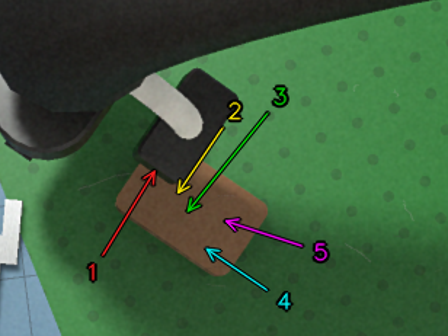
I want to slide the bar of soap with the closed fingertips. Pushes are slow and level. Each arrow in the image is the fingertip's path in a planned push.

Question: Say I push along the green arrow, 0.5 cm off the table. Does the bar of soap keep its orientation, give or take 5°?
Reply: Yes.
